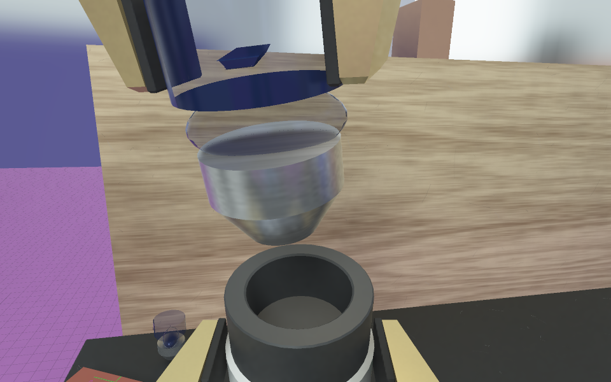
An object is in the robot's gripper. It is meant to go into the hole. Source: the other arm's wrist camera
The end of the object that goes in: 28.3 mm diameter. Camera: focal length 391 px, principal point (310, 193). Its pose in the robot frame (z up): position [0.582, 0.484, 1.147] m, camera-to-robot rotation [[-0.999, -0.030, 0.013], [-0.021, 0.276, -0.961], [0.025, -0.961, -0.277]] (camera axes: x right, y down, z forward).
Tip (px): (283, 226)
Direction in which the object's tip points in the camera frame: [0.11, 0.89, 0.44]
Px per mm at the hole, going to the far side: 2.5
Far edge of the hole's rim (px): (297, 254)
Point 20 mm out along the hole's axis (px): (298, 223)
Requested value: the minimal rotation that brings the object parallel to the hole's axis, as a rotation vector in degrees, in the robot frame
[-2, -6, 1]
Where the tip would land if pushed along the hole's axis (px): (286, 310)
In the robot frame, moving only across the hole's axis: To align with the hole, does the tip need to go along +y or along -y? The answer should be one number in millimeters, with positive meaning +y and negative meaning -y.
-8.5
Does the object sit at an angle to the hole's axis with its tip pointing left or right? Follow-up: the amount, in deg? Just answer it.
Right, 6°
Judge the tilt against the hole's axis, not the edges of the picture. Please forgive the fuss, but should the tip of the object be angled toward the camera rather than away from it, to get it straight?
No
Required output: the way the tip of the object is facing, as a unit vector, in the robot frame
[-0.13, -0.18, -0.97]
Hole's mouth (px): (299, 286)
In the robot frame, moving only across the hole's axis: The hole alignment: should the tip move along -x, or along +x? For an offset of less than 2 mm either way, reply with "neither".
-x
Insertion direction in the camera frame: [0.00, 0.88, 0.47]
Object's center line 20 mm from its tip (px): (269, 139)
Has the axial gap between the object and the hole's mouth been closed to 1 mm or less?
No
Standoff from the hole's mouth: 25.0 mm
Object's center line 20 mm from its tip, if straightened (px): (280, 140)
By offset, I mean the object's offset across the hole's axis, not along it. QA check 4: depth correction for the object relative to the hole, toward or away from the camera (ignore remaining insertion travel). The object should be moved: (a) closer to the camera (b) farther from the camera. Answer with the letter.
b
